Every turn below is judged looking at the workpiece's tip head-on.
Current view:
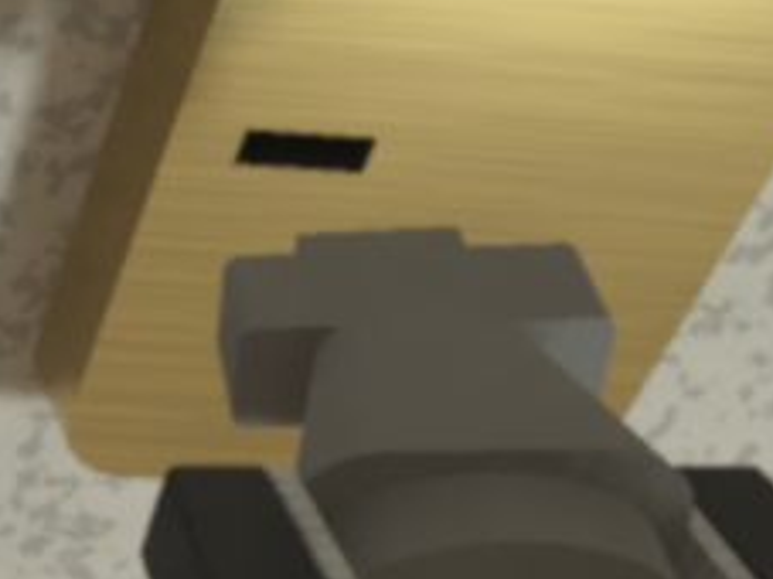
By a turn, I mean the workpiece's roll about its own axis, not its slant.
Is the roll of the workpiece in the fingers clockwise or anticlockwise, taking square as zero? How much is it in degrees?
clockwise, 10°

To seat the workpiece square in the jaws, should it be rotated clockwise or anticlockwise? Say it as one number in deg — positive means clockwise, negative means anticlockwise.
-10

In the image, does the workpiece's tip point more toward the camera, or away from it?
away
